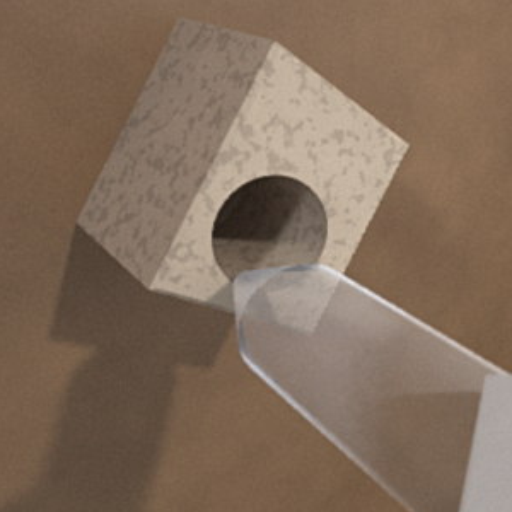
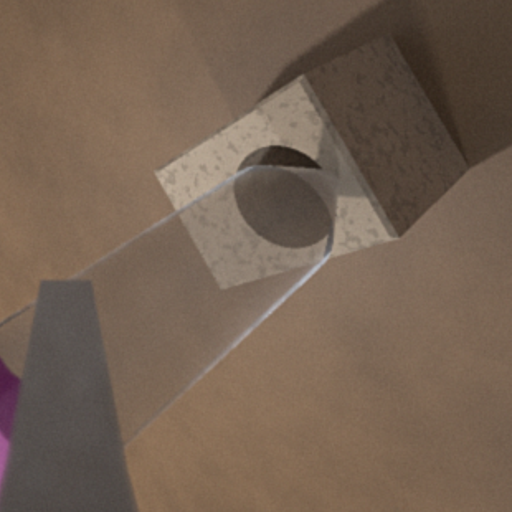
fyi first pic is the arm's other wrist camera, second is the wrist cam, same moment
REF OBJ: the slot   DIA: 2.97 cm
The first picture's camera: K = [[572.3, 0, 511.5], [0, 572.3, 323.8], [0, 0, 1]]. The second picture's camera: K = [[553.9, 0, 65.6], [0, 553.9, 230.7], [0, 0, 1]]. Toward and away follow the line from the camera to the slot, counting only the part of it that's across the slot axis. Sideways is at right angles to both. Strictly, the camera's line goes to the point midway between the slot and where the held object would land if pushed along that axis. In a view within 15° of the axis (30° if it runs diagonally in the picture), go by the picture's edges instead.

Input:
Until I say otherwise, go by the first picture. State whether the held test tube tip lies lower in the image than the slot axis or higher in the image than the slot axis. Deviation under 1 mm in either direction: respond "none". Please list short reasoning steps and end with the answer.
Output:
Tip at x=247, y=283, slot at x=274, y=235
Gap along the axis ≈ 0.2 mm
Pushed straight in, it lands at x=246, y=283
Its miss has a component of 55.3 px toward the bottom of the picture
Scale that way ≈ 4.15 px/mm
Offset = 55.3 / 4.15 = 13.3 mm
So: lower
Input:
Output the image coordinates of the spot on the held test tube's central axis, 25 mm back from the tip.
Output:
x=301, y=323
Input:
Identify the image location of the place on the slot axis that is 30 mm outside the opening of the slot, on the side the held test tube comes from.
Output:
x=345, y=279
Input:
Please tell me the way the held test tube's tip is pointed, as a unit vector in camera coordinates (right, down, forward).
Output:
[-0.73, -0.39, 0.56]
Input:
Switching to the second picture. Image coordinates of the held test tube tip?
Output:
x=325, y=182
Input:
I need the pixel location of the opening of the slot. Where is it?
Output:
x=281, y=198
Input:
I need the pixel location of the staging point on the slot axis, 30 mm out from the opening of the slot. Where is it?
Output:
x=216, y=243
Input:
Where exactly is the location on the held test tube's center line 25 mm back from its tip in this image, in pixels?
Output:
x=272, y=223
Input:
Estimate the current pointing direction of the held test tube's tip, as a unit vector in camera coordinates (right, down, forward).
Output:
[0.73, -0.41, 0.54]
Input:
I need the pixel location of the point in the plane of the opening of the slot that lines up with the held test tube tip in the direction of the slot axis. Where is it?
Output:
x=325, y=182
